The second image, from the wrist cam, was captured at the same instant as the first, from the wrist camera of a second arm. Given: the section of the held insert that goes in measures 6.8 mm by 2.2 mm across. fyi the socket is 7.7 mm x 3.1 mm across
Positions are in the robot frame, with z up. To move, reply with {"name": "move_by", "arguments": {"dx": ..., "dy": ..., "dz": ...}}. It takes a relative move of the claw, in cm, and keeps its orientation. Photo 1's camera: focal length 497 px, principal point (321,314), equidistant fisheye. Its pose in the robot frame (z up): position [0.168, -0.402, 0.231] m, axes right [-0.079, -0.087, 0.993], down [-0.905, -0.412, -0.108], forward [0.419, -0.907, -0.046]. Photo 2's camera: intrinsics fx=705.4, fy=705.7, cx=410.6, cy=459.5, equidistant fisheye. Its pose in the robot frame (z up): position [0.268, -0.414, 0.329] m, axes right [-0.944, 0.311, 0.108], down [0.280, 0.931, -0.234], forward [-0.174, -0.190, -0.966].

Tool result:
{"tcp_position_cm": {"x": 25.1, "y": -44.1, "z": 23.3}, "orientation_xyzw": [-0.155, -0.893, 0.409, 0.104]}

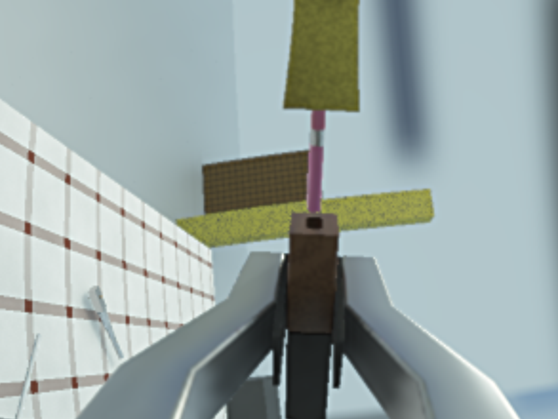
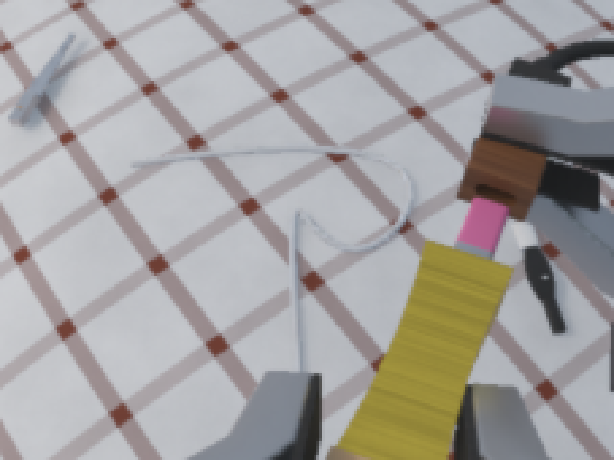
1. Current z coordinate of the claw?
23.3 cm
